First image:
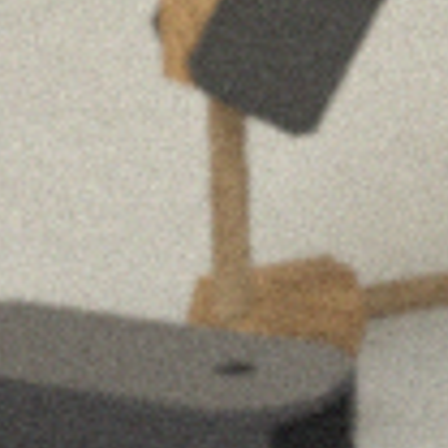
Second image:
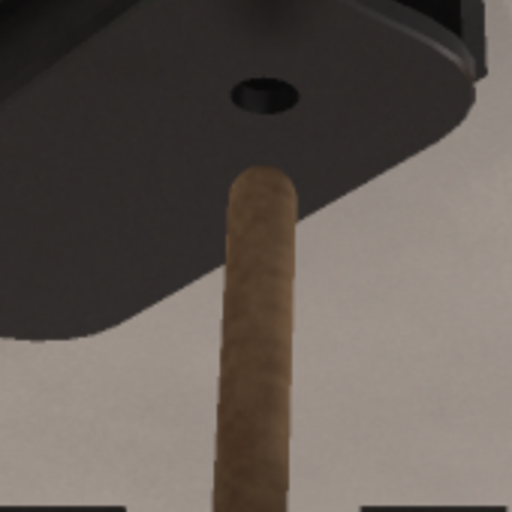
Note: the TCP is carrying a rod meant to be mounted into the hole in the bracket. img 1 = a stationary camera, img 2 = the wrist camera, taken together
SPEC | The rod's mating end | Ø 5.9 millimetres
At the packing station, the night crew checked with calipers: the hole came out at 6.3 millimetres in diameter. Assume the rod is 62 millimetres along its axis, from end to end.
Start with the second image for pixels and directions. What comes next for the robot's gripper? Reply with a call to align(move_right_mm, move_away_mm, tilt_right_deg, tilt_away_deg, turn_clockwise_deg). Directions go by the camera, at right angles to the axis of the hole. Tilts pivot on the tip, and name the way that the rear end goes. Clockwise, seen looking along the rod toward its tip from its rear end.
align(-0.2, 0.0, 0, 0, 0)
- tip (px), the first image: (233, 321)
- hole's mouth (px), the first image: (234, 369)
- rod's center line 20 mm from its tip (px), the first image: (229, 191)
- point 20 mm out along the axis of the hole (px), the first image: (230, 240)
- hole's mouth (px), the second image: (264, 96)
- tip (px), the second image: (263, 170)
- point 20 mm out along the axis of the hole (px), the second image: (256, 302)
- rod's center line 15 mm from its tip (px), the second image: (257, 330)
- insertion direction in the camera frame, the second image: [0.00, -0.78, 0.63]
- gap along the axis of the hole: 7.5 mm
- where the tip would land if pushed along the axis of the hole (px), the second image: (266, 96)
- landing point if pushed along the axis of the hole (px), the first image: (234, 369)
